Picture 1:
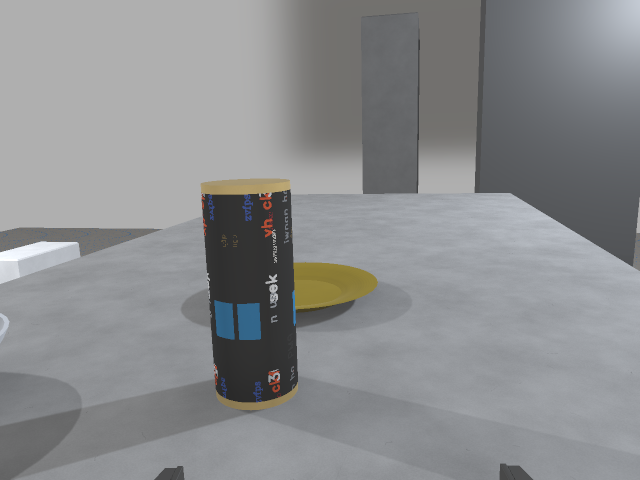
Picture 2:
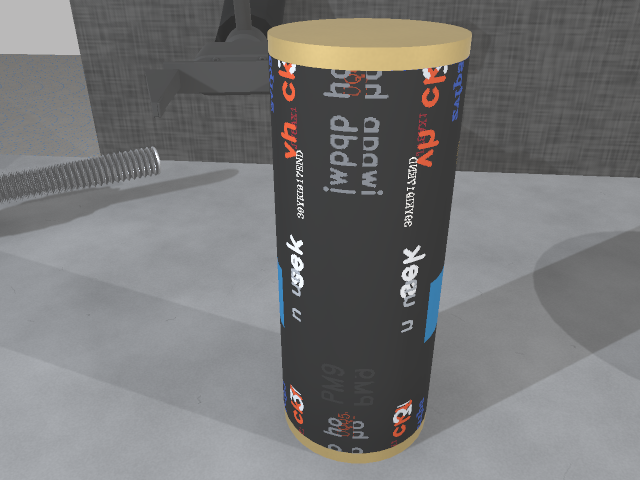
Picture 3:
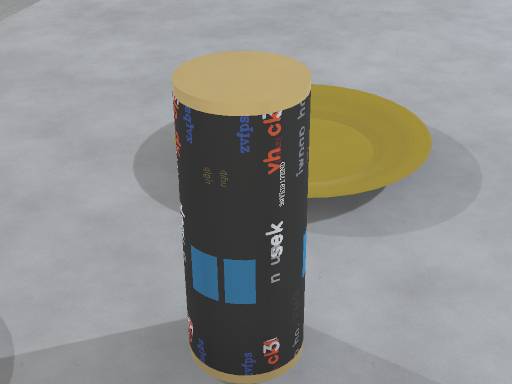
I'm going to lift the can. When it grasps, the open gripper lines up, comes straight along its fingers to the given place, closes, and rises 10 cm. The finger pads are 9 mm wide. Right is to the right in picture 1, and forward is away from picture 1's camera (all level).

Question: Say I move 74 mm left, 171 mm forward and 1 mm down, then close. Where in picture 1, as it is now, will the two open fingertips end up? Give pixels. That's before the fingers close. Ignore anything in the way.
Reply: (139, 296) and (275, 293)

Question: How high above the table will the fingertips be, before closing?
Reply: 66 mm

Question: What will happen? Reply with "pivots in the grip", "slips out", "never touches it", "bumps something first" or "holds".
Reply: bumps something first

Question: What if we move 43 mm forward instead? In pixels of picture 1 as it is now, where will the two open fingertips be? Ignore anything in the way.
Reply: (217, 398) and (455, 395)

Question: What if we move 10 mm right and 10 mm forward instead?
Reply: (228, 455) and (522, 453)

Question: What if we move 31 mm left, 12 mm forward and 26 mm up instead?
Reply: (78, 373) and (375, 369)
